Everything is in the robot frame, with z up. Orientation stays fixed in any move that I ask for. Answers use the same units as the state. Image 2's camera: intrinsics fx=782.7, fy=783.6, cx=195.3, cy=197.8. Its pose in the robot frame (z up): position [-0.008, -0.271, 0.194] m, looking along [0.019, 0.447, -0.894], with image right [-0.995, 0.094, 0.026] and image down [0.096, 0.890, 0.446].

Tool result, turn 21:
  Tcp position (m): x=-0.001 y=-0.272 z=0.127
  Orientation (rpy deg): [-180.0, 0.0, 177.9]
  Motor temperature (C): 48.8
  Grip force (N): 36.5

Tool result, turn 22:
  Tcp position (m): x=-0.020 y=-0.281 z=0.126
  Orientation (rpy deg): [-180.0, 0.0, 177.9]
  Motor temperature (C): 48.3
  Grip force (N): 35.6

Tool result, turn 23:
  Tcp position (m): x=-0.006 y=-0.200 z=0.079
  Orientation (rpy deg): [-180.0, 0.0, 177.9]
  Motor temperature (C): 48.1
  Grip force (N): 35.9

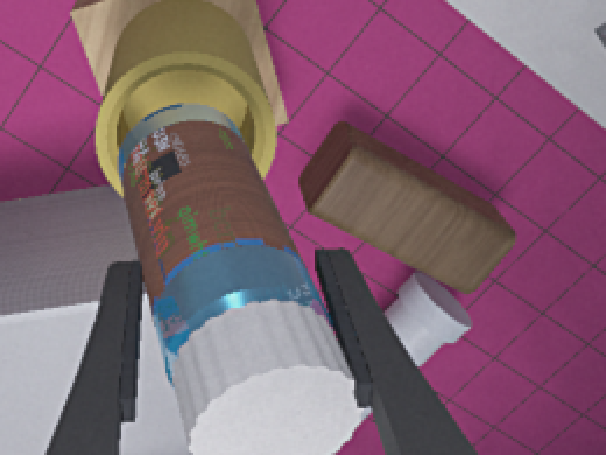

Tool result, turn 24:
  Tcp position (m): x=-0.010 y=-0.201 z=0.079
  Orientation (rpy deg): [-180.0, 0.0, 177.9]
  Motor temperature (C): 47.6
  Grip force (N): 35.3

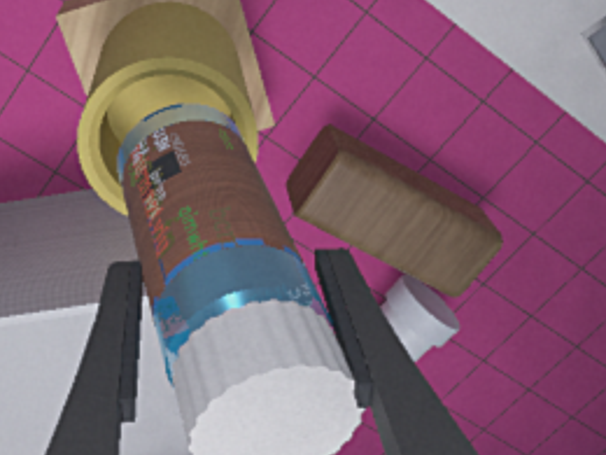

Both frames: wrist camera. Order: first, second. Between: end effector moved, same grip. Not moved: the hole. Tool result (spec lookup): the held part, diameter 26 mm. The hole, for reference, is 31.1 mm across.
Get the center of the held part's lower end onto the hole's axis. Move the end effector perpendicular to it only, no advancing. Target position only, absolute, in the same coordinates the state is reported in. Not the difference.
x=-0.007 y=-0.198 z=0.079

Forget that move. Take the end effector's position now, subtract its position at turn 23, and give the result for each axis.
x=-0.004 y=-0.001 z=0.000

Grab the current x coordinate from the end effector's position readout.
-0.010 m

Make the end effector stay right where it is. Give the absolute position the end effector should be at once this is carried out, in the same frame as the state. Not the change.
x=-0.010 y=-0.201 z=0.079
